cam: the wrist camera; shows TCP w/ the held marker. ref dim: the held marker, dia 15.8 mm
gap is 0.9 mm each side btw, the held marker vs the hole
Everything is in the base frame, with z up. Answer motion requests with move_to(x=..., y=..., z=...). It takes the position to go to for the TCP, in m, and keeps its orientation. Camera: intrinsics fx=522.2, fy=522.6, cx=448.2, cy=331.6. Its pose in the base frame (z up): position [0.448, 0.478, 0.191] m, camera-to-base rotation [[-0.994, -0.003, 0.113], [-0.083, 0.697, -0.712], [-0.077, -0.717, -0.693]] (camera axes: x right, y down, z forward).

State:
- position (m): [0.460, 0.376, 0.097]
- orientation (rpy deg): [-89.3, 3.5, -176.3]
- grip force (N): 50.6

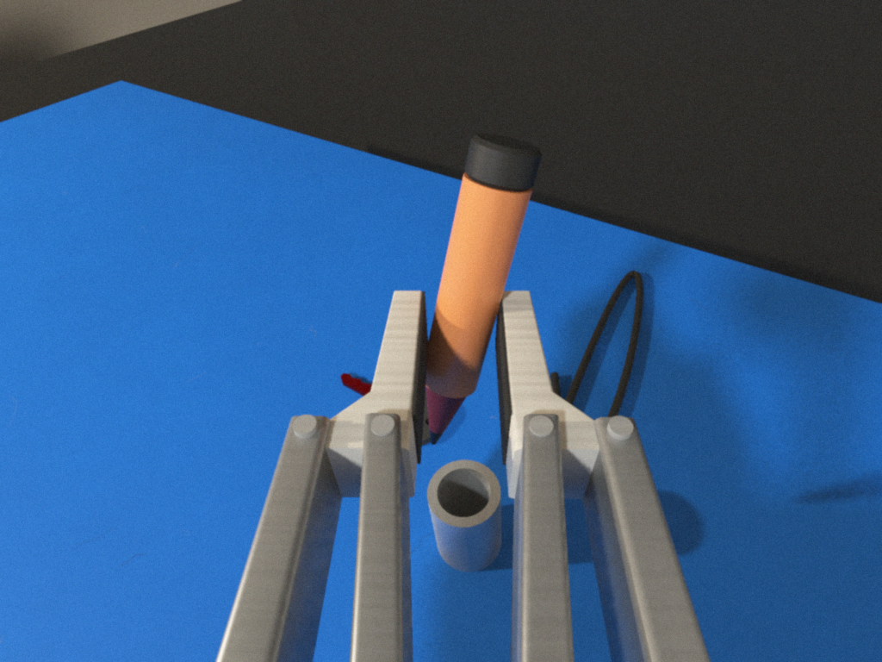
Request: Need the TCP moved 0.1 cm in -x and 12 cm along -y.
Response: move_to(x=0.459, y=0.256, z=0.097)
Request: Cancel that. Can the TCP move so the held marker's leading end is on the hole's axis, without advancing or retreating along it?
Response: move_to(x=0.452, y=0.378, z=0.097)
